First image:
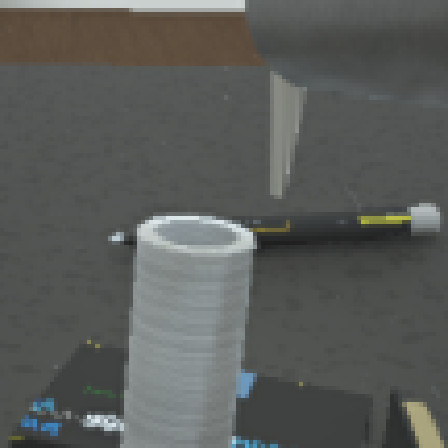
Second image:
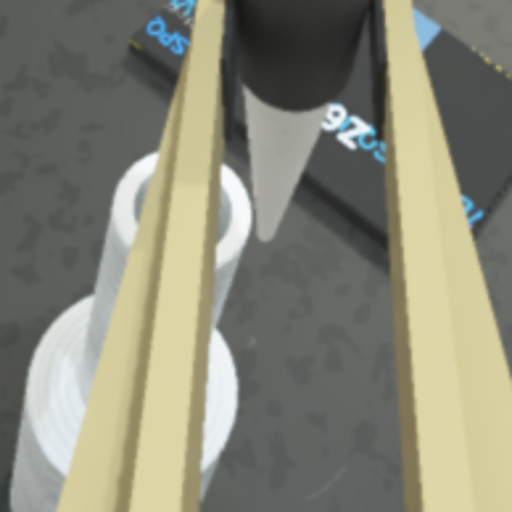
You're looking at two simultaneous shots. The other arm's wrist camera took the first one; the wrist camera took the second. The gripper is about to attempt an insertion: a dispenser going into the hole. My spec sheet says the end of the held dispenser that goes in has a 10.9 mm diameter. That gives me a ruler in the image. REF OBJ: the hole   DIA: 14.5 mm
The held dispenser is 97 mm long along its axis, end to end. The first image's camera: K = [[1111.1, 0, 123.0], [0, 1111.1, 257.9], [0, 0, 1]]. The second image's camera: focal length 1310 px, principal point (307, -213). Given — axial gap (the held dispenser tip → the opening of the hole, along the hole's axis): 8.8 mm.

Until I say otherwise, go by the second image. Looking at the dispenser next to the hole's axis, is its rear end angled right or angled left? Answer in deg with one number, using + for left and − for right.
4

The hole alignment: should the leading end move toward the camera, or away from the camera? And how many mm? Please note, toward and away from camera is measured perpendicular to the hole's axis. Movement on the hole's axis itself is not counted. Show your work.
The second image: leading end at (265, 233), hole at (183, 208)
The first image: leading end at (278, 194), hole at (196, 233)
Let g be the gap along the axis, d the offset away from the second image's camera, and s the offset to the right in the second image
s ≈ 12.0 mm
In the second image it looks -0.2 mm out along the axis: 0.52 g + 0.85 d - 0.05 s = -0.2
In the first image it looks 7.5 mm out along the axis: 0.95 g + 0.3 d + 0.05 s = 7.5
Solving: g = 8.8 mm, d = -4.9 mm
So: away, 4.9 mm

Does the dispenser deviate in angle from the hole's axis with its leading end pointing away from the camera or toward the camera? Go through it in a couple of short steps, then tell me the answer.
If it were straight, the dispenser would be seen about 32° from end-on
It's seen about 19° from end-on
Its rear end leans 32 - 19 = 13° toward the camera, so its leading end points away from the camera
So: away

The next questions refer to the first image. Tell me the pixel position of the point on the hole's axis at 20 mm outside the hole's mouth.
(207, 116)

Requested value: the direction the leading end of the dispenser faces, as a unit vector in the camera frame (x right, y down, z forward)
[-0.01, 0.84, 0.54]

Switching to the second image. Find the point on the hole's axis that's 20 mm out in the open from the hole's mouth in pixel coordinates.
(205, 128)

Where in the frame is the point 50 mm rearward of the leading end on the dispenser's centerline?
(292, 72)

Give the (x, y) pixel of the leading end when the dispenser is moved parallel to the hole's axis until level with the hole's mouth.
(253, 265)

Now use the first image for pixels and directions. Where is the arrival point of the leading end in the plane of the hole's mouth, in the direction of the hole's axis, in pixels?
(272, 245)
